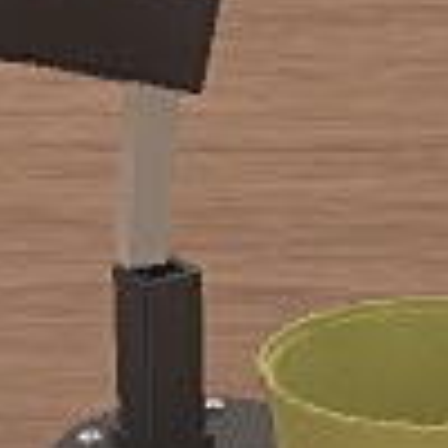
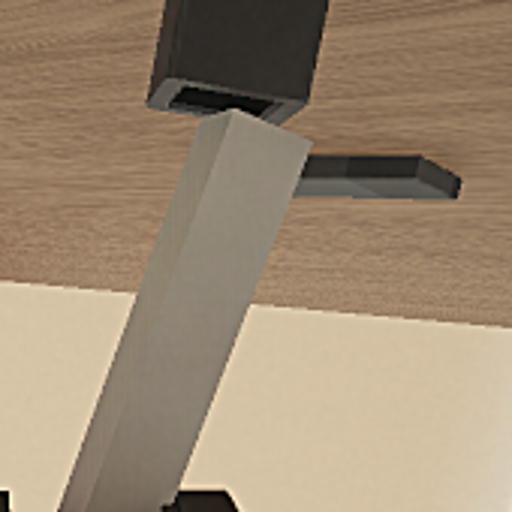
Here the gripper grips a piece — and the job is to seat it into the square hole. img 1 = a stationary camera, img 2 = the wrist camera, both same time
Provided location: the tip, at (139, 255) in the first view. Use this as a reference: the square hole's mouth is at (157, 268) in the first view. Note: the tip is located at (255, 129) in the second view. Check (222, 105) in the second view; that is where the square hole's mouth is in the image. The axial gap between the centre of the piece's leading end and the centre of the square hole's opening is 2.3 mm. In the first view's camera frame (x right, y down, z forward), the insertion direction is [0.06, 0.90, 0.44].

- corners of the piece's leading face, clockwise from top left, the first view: (112, 248), (152, 243), (166, 263), (126, 267)
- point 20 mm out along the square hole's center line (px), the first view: (154, 180)
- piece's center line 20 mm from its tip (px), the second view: (186, 314)
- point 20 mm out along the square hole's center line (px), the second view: (185, 296)
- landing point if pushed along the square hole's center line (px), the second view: (260, 106)
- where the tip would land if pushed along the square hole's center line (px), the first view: (139, 265)

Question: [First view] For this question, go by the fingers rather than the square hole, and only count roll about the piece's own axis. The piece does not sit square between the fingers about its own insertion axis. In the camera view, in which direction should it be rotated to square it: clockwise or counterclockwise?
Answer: Counterclockwise

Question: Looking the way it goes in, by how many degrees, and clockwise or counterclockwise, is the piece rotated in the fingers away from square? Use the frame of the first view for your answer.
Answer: It's rotated 11° clockwise away from square.

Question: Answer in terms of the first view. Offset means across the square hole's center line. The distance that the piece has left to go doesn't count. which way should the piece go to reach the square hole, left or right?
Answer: right

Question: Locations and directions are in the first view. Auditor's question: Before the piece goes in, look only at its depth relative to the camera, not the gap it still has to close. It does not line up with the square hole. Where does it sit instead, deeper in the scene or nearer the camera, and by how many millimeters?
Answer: Deeper in the scene, 1.9 mm

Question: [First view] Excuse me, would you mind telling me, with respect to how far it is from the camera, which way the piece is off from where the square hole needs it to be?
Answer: Too far from the camera

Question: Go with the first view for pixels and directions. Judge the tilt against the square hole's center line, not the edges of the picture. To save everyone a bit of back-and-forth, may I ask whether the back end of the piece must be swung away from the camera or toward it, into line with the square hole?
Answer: Away

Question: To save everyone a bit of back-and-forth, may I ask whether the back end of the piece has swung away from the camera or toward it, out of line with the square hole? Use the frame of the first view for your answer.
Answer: Toward

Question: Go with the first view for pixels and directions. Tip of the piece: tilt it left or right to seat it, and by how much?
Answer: Right by 6°

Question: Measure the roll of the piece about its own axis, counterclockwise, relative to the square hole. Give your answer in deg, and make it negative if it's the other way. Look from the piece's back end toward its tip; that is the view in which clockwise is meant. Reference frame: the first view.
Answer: -11
